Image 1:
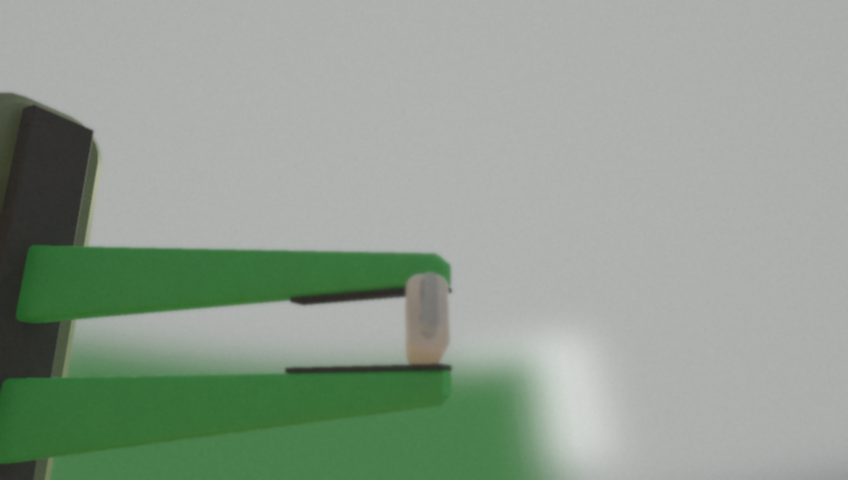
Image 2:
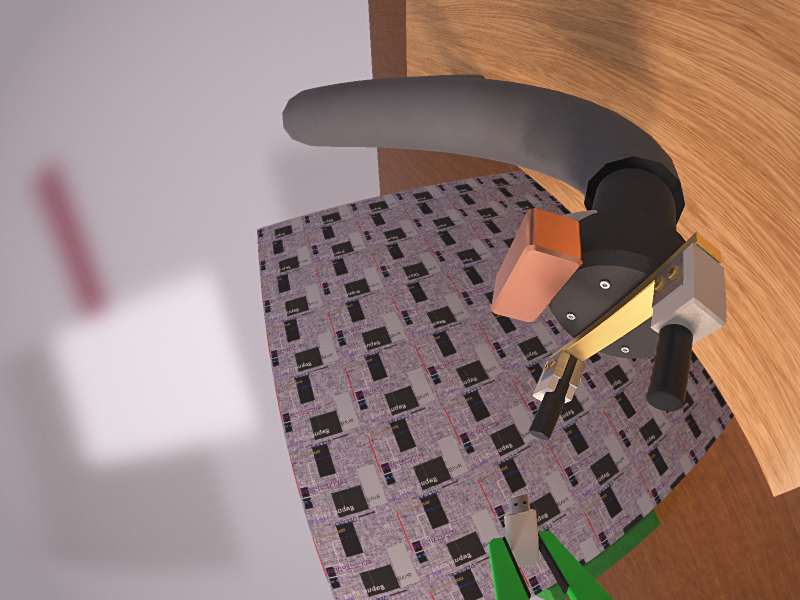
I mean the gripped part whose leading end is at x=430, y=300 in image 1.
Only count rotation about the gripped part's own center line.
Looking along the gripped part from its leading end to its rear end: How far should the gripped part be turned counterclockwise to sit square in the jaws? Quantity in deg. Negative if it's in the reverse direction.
-2.2
